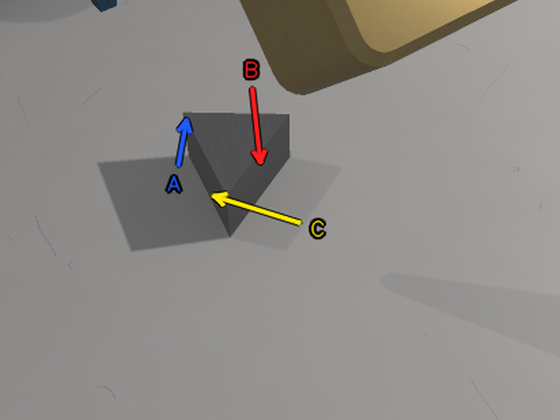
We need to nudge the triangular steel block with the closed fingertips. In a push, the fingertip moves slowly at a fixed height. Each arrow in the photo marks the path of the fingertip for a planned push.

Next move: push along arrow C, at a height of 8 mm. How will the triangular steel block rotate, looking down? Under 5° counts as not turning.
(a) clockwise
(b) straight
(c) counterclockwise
a
